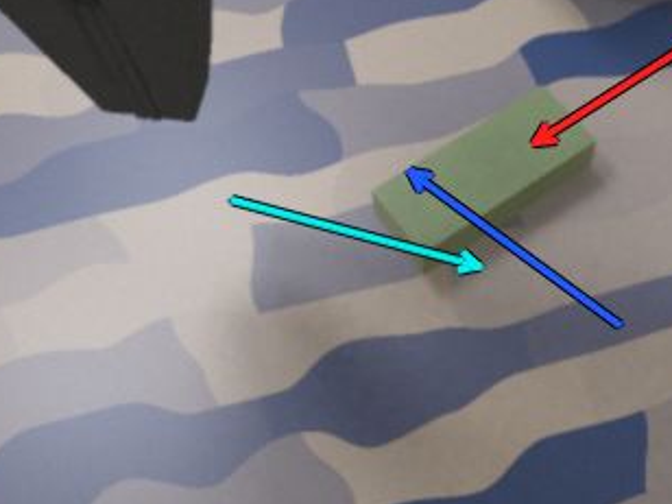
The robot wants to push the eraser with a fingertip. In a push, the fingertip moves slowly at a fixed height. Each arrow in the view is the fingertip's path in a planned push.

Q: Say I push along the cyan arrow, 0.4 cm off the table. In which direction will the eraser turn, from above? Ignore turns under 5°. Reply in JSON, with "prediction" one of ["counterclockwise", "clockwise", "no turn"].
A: {"prediction": "counterclockwise"}
